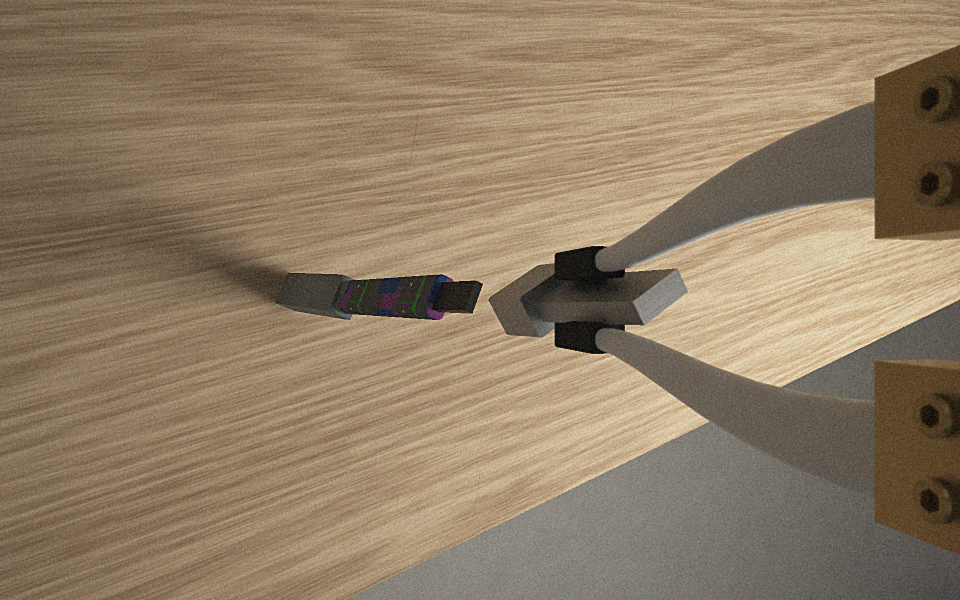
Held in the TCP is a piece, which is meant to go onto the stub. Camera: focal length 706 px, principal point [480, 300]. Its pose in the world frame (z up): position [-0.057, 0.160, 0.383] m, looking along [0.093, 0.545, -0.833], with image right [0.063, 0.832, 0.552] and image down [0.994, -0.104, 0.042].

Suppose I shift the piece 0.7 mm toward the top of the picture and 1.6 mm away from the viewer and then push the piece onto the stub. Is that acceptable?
Not yet. That move goes the wrong way. Roll the piece 37° anticlockwise, as seen from its tail end. Move the piece 0.7 mm toward the top of the picture and 1.6 mm toward the viewer. Then push it straight on.
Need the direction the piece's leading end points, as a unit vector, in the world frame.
[0.07, 0.12, -0.99]
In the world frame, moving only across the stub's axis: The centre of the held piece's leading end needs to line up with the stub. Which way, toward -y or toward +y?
-y
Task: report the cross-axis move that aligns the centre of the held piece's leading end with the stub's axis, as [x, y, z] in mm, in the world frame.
[-0.8, -1.5, -0.2]
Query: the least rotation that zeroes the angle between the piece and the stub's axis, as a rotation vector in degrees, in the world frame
[-2, 1, 0]
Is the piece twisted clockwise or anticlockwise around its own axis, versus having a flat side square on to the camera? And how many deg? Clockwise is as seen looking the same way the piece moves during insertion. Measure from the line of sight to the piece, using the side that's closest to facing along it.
29° anticlockwise
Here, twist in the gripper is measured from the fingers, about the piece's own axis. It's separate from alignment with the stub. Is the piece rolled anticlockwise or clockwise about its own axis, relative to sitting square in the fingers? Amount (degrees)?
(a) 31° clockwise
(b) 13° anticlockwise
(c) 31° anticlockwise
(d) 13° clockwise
c
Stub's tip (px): [474, 297]
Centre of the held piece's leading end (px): [523, 299]
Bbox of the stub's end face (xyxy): [465, 280, 483, 313]
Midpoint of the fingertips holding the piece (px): [570, 300]
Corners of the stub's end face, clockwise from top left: [475, 280], [483, 283], [472, 313], [465, 310]
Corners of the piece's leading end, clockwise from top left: [486, 298], [539, 263], [558, 300], [507, 336]
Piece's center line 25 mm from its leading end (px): [575, 298]
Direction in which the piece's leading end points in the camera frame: [-0.44, 0.01, 0.90]
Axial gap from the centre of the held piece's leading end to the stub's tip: 25.7 mm
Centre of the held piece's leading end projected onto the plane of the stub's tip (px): [478, 299]
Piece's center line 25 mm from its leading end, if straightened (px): [578, 299]
